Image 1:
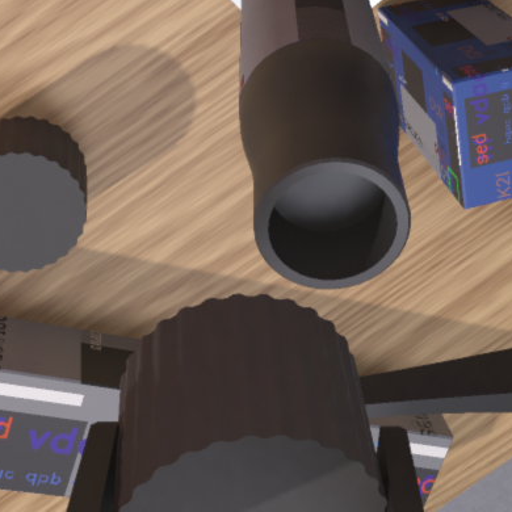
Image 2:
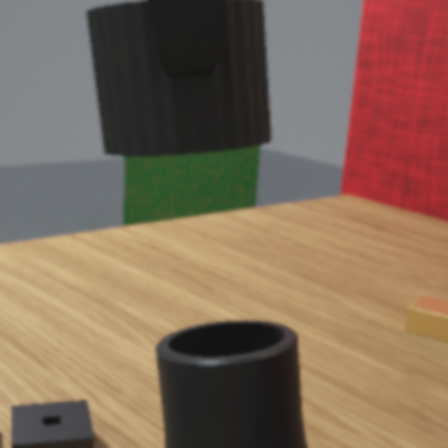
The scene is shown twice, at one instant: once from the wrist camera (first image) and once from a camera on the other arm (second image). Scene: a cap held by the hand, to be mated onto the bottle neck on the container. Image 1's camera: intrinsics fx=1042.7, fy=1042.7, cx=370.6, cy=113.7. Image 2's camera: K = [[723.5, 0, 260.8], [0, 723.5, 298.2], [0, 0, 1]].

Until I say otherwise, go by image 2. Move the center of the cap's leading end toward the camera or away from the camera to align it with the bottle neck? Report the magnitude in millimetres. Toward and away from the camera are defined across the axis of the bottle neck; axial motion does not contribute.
16 mm toward

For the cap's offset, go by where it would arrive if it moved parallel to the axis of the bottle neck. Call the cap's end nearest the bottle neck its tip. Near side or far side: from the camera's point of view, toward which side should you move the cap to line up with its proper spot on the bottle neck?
Near side

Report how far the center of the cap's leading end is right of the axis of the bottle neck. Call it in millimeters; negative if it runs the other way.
-4

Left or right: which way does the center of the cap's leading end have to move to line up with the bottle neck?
Right

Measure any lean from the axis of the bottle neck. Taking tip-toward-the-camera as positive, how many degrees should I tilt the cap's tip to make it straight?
3.7 degrees

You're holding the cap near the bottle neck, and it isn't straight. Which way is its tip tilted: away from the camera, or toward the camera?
away
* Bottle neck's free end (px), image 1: (333, 227)
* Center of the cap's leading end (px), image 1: (240, 387)
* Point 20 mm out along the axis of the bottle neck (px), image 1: (341, 298)
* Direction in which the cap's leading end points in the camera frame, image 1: [-0.17, -0.47, 0.87]
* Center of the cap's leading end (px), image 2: (188, 146)
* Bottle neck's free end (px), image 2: (226, 338)
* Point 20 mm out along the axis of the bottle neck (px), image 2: (217, 237)
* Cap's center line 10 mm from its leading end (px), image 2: (184, 95)
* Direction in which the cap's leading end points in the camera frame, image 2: [0.06, 0.95, 0.30]
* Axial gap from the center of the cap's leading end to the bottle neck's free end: 37 mm
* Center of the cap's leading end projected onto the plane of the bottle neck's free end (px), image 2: (204, 319)
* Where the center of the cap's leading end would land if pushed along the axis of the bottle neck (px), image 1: (242, 241)

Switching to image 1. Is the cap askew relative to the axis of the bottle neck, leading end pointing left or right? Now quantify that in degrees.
3.6° left
